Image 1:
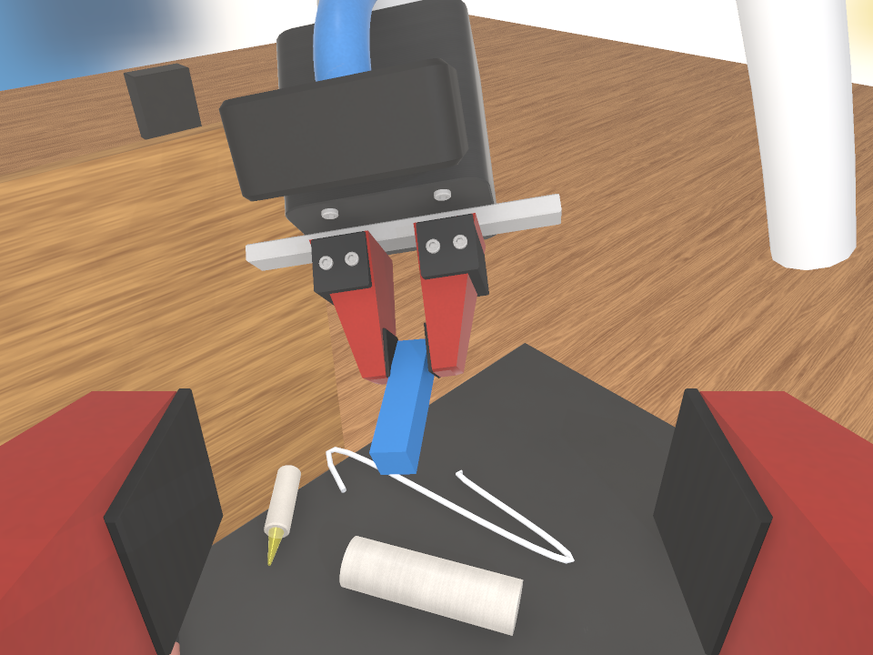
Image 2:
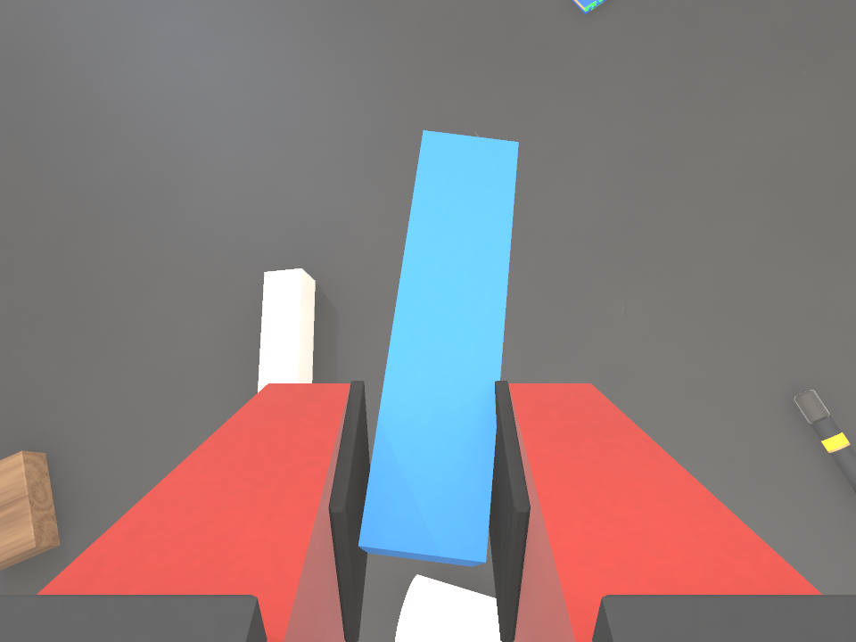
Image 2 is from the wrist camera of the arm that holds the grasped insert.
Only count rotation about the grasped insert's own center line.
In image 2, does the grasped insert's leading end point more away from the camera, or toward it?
away
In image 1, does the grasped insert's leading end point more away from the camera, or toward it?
toward
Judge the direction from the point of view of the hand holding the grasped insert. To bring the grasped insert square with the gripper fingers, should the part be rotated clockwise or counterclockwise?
counterclockwise
